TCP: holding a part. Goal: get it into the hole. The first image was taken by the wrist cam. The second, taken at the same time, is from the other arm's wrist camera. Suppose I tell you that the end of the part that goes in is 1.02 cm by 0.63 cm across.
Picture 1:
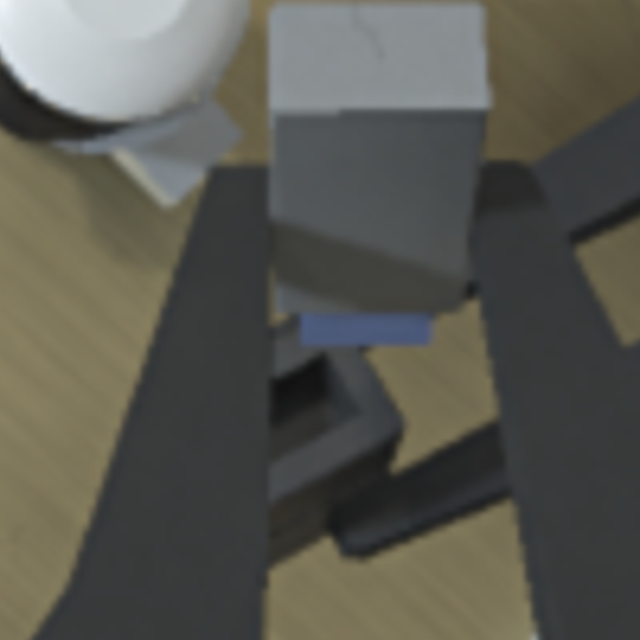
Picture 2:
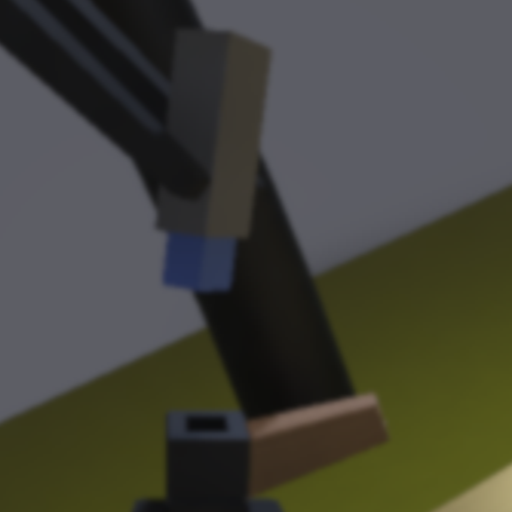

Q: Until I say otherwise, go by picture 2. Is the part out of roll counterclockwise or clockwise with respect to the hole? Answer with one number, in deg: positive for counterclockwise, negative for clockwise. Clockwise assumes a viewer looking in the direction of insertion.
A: -29.7
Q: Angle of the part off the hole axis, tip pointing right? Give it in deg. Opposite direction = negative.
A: -6.6
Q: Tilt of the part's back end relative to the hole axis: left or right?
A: Right
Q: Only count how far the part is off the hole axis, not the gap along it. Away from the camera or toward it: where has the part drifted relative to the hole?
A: Toward it
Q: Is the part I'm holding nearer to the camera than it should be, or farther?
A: It's nearer than it should be.
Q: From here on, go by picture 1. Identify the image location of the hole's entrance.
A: x=293, y=409
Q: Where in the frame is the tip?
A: x=365, y=310
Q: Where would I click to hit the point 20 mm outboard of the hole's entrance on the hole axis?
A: x=310, y=324
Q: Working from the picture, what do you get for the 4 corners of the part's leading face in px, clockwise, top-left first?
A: x=305, y=277, x=423, y=277, x=426, y=344, x=305, y=345
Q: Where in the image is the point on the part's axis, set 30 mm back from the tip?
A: x=375, y=107
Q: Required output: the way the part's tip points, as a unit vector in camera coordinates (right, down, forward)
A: [-0.01, 0.66, 0.75]
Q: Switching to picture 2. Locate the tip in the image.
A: x=196, y=287
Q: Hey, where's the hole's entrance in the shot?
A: x=206, y=423
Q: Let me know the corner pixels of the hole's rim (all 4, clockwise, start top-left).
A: x=185, y=415, x=225, y=415, x=229, y=433, x=186, y=433
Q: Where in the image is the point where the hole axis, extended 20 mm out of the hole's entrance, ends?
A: x=207, y=298
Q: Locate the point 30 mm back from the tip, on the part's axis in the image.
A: x=220, y=84
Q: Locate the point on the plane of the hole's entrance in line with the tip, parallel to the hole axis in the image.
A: x=195, y=430
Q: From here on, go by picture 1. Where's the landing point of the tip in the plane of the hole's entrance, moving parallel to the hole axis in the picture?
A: x=340, y=406
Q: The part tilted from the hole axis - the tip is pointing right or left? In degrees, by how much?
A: Right, 5.2°
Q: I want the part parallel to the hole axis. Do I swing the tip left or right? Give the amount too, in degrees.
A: Left, 5.2°
